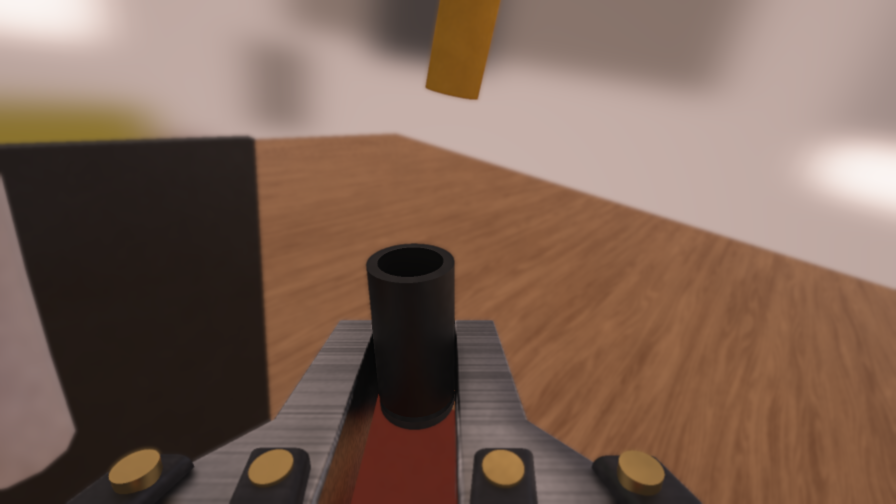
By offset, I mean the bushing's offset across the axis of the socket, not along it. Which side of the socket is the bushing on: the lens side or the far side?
the far side

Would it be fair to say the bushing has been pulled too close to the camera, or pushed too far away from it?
pushed

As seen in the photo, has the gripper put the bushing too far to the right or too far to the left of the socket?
It has put it too far to the right.

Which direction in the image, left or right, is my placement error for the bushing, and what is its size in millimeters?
Right, 7.5 mm

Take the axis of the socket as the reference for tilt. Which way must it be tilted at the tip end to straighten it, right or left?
right

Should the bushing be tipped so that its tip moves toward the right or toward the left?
Its tip should move toward the right.

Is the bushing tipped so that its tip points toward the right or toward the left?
Its tip points toward the left.

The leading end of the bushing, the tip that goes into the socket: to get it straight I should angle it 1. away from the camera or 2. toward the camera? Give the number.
2

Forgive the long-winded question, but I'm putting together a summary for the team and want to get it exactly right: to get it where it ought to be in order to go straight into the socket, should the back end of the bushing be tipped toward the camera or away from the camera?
Away

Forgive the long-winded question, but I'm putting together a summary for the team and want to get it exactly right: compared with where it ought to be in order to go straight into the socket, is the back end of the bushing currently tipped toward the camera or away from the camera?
Toward
